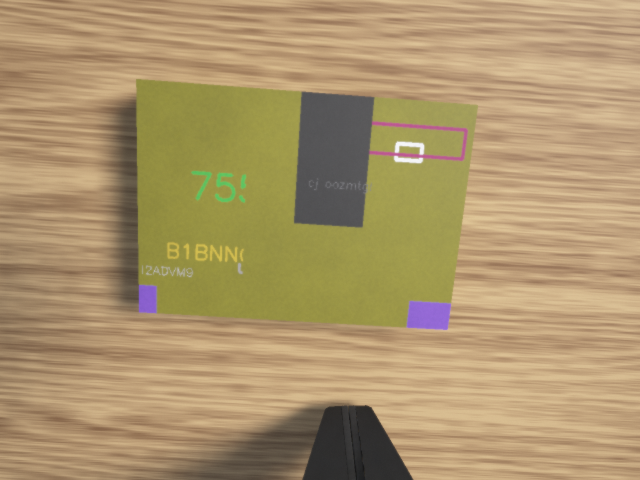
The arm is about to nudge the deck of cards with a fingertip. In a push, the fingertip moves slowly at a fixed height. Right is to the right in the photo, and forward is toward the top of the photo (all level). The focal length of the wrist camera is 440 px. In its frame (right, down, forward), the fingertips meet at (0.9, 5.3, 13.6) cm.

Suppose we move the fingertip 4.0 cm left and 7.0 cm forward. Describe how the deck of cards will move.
It slides, and turns clockwise by about 35° (seen from above).

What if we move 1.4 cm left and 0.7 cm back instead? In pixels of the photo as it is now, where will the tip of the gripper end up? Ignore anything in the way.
(303, 432)
